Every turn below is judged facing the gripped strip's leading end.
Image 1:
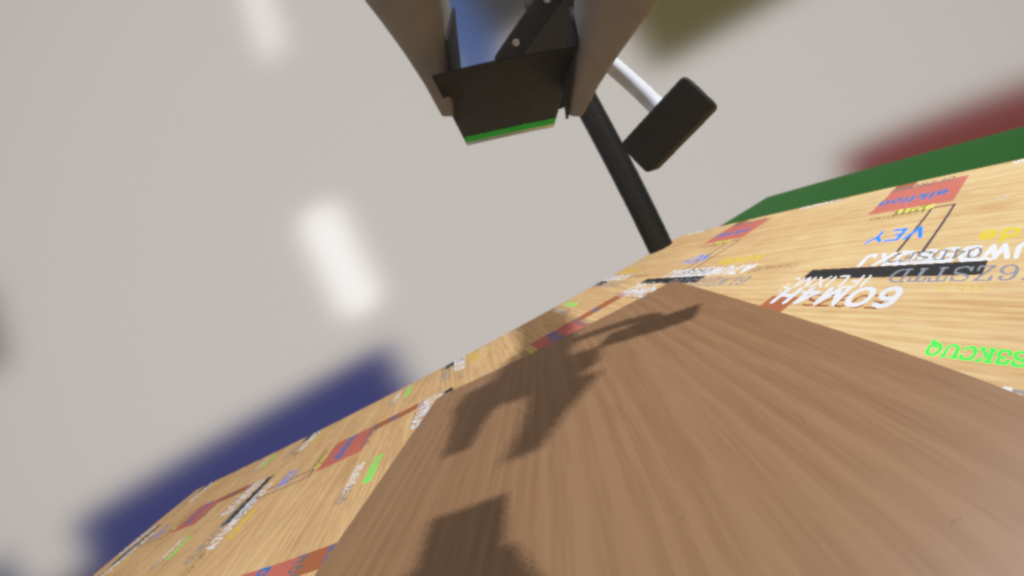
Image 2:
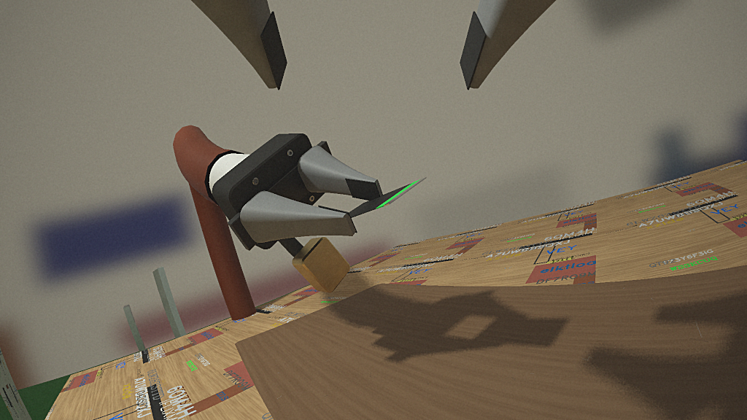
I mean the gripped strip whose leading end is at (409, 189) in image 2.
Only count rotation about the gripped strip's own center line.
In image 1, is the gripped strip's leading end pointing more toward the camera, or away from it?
Away
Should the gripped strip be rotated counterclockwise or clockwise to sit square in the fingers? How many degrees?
13 degrees counterclockwise
